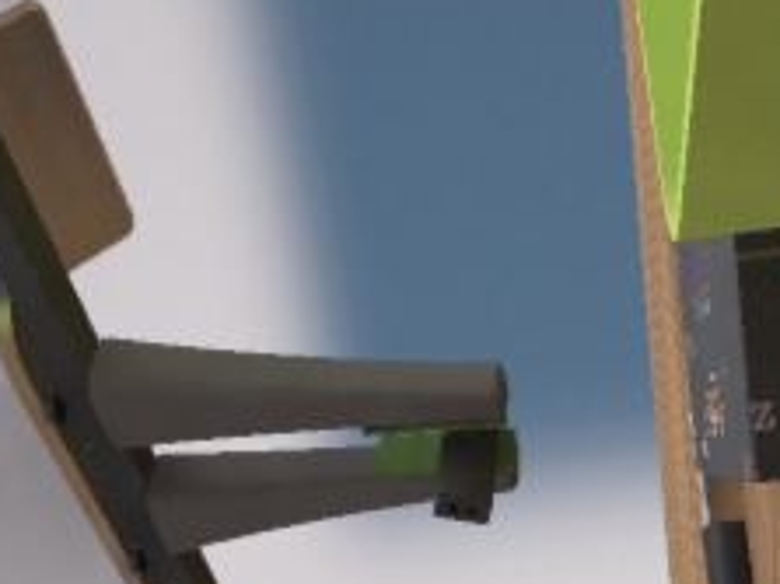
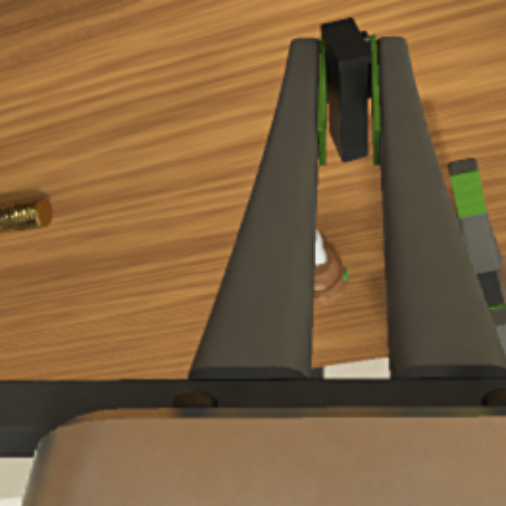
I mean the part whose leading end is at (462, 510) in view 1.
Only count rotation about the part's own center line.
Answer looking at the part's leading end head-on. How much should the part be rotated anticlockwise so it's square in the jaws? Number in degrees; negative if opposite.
+19

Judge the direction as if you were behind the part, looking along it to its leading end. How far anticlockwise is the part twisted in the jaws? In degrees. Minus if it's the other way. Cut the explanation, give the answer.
+19
